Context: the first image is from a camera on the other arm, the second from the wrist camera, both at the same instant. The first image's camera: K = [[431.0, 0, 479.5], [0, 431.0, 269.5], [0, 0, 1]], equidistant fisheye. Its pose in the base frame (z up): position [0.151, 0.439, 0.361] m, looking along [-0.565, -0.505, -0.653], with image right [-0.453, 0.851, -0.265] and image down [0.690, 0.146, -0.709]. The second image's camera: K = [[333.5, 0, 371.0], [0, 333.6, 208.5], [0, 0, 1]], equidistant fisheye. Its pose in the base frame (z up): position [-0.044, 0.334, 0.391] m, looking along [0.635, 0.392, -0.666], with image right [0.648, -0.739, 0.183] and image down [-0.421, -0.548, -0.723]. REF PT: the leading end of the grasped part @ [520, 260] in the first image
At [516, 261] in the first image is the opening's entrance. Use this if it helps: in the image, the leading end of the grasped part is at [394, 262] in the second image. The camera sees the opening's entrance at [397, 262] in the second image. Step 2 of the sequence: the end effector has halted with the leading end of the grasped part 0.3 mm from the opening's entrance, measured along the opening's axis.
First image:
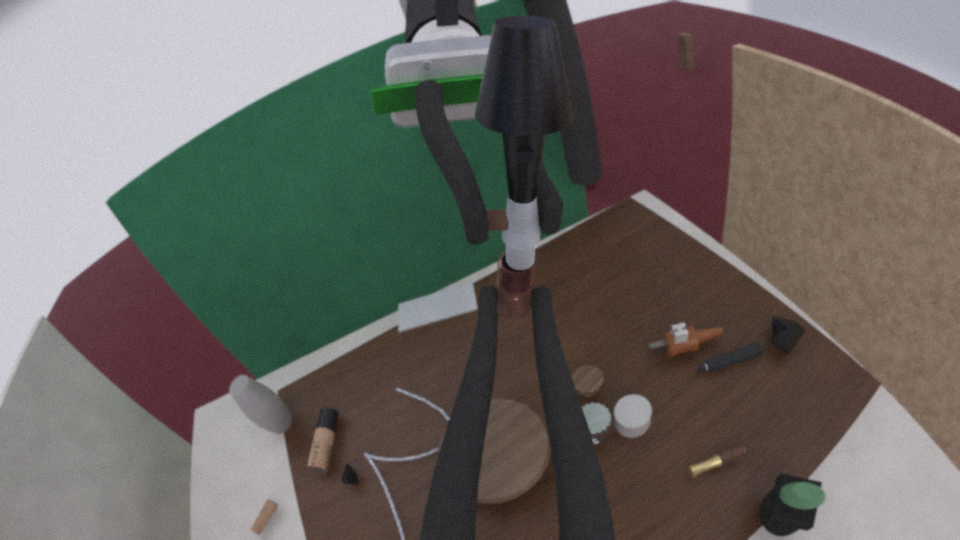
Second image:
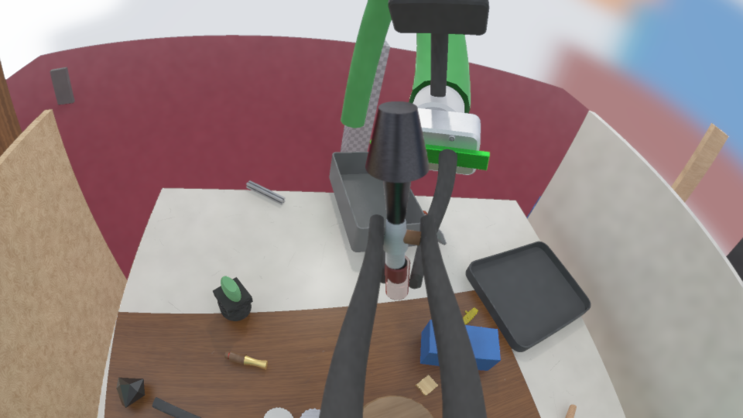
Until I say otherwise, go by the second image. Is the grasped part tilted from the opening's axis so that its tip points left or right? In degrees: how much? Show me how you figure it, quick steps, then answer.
Tip at [394, 262]
50 mm back along its center line: [397, 176]
If it were straight, that would be at [395, 177]
The difference has a component of 1.3 px right
At about 2.42 px/mm, that's 1.3 / 2.42 = 0.5 mm
Its tail end leans asin(0.5 / 50) = 1° that way, so its tip points left
Answer: 1° left
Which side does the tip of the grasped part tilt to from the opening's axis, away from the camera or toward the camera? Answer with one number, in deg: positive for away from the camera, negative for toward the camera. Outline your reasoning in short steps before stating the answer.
If it were straight, the grasped part would be seen about 43° from end-on
It's seen about 45° from end-on
Its tail end leans 45 - 43 = 2° away from the camera, so its tip points toward the camera
Answer: -2
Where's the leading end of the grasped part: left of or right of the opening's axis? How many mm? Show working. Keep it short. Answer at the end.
Tip at [394, 262], opening at [397, 262]
Gap along the axis ≈ 0.3 mm
Pushed straight in, it lands at [394, 262]
Its miss has a component of 2.9 px left
Scale that way ≈ 1.97 px/mm
Offset = 2.9 / 1.97 = 1.5 mm
Answer: 1.5 mm left
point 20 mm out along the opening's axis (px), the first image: [517, 215]
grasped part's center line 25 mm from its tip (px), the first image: [522, 202]
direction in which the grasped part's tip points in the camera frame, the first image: [0.04, 0.69, 0.72]
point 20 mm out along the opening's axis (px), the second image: [398, 233]
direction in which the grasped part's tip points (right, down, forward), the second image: [0.02, 0.81, 0.59]
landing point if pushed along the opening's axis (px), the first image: [520, 260]
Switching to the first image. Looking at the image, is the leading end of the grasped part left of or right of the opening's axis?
right
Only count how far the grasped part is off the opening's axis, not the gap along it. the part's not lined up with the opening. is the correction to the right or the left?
to the left
